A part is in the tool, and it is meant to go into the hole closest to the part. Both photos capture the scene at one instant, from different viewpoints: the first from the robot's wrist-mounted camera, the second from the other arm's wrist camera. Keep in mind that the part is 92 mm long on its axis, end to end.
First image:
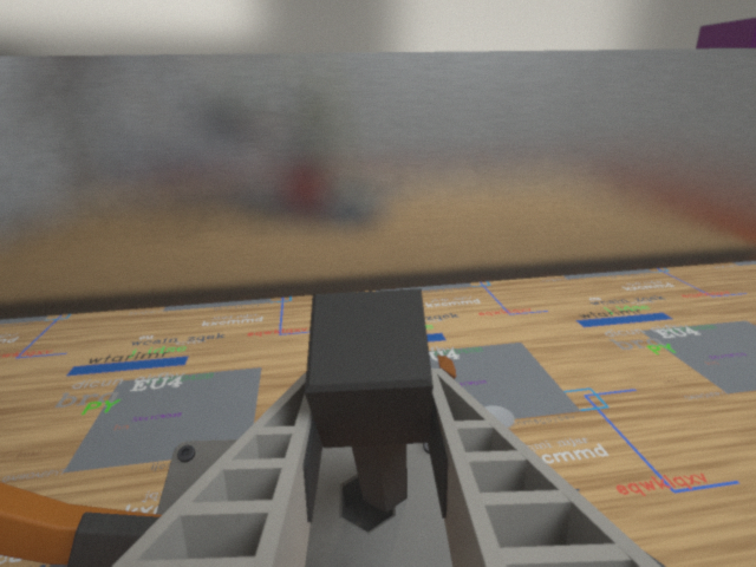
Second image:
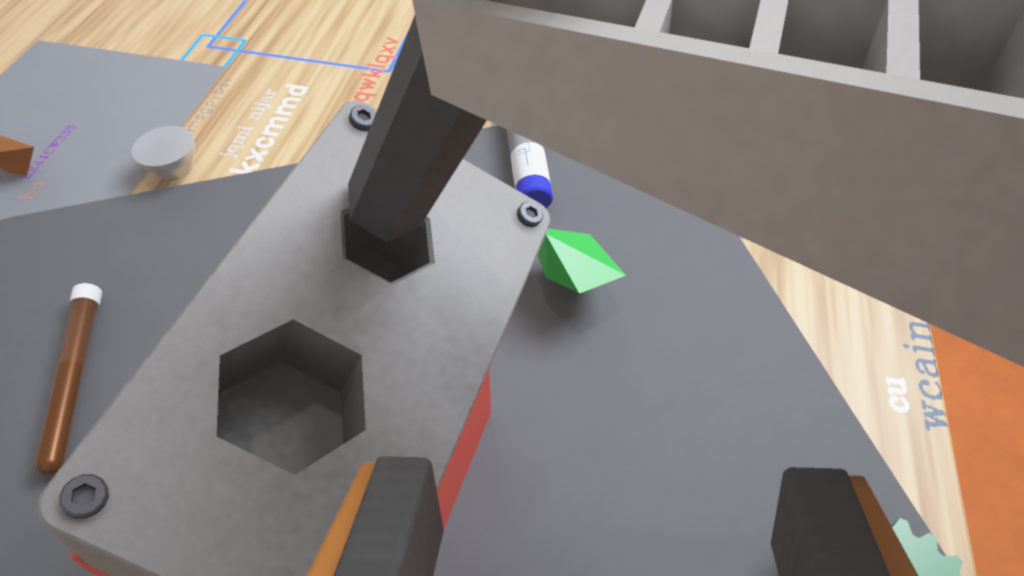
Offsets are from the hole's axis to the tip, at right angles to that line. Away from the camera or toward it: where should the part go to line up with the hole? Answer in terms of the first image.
Toward it

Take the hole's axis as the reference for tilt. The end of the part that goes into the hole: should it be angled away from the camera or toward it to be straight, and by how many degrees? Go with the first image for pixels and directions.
Toward the camera, 2°

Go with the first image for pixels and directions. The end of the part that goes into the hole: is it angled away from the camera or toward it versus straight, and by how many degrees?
Away from the camera, 2°

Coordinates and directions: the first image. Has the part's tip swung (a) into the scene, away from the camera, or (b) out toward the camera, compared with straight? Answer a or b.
a

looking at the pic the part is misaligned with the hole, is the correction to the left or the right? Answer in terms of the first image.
to the left

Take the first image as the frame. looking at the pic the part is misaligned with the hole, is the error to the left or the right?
to the right

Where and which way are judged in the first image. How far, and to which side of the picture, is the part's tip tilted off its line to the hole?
3° to the right

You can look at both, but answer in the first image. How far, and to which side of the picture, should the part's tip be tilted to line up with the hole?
3° to the left

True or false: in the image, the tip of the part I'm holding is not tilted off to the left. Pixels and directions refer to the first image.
True
